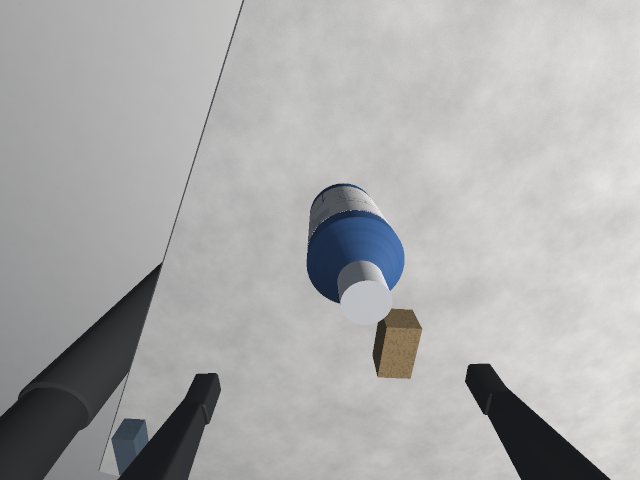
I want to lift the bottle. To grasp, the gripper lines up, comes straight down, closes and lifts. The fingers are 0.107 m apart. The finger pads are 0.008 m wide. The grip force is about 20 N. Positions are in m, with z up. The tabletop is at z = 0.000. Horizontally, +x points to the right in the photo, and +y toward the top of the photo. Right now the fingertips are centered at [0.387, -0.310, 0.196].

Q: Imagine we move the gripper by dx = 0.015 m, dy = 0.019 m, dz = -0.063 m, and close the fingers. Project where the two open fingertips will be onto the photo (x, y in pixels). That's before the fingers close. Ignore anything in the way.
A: [271, 274] and [447, 268]

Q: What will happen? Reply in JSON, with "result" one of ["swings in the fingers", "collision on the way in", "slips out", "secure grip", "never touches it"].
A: {"result": "secure grip"}

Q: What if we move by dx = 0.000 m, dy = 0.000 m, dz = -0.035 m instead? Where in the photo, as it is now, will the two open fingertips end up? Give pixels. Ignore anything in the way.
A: [239, 329] and [435, 322]

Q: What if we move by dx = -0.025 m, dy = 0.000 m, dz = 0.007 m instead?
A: [155, 396] and [414, 387]

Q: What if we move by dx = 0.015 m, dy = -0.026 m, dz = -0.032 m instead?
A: [268, 369] and [457, 363]

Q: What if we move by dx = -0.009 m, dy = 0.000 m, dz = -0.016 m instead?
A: [210, 355] and [432, 347]
